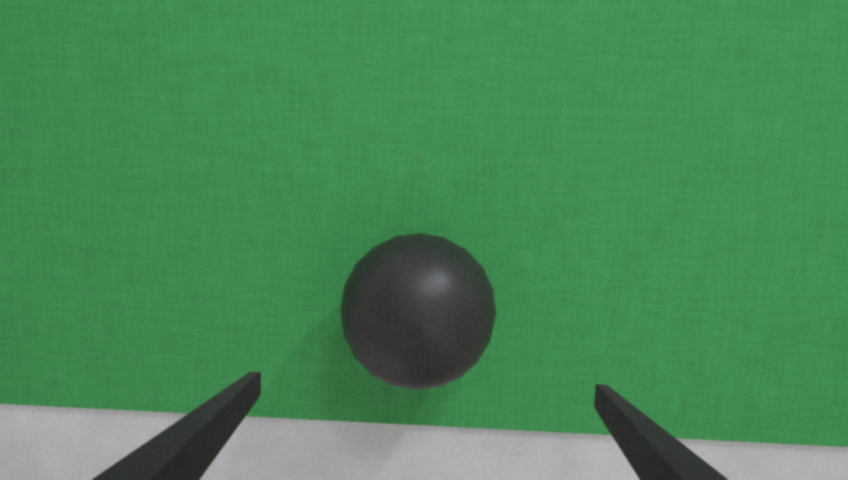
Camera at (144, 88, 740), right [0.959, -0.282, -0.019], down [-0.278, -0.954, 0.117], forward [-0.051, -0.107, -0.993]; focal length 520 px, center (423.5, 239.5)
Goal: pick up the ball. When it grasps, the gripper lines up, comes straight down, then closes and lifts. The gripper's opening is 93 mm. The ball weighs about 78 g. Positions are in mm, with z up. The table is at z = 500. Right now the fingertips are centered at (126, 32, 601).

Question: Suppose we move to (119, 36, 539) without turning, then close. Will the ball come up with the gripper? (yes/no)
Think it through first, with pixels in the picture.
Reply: Open fingertips: (293, 319) and (527, 327)
Their height above the table: 39 mm
Way in: clear.
The fingers overlap it by 24 mm from their tips.
Width at the pads: 60 mm
Once gripped, the pads press on it about 15° from head-on.
Weight: about 78 g
Center of mass: (418, 309), 4 mm horizontally from the middle of where it's gripped
The pads can hold that.
Answer: yes

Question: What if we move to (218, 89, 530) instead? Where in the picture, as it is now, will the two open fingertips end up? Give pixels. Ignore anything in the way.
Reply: (494, 119) and (732, 126)

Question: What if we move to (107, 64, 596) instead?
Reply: (169, 290) and (497, 301)

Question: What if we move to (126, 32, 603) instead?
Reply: (258, 385) and (596, 397)

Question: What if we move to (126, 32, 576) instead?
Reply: (286, 352) and (570, 362)

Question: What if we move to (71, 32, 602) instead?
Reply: (76, 435) and (404, 448)

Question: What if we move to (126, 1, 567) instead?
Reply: (321, 428) and (586, 438)
